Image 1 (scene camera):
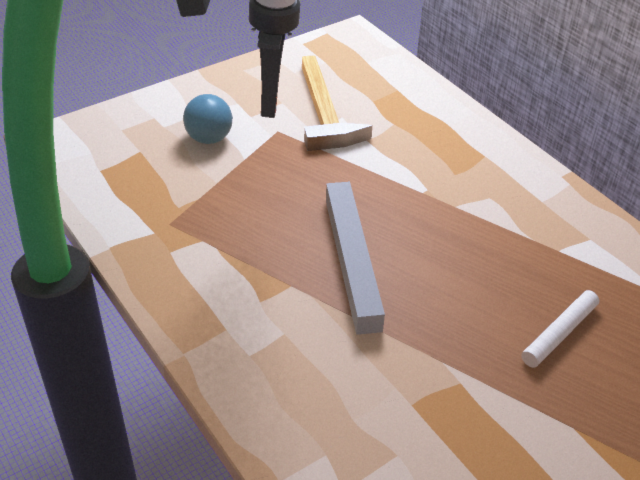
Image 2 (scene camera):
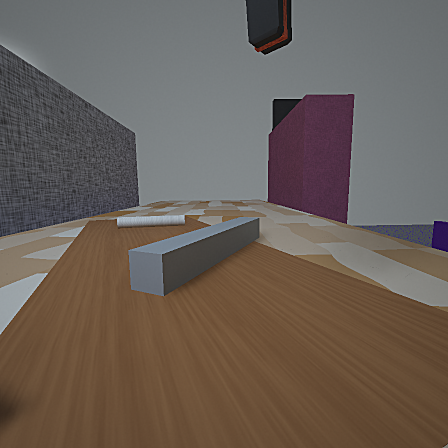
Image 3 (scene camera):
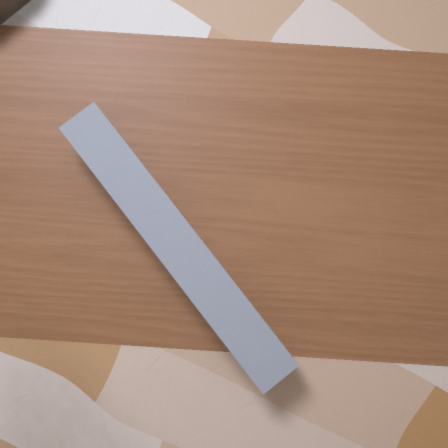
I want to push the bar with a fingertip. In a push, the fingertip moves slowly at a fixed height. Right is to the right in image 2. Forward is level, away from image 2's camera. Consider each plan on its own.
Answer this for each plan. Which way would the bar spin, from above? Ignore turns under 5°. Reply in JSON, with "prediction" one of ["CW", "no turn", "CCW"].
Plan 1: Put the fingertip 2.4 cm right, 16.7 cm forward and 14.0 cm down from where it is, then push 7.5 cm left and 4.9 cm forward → {"prediction": "CCW"}
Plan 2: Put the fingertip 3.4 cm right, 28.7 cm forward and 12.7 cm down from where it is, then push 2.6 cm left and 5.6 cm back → {"prediction": "no turn"}
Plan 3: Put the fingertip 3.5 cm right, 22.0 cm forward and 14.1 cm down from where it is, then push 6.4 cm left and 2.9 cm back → {"prediction": "CCW"}
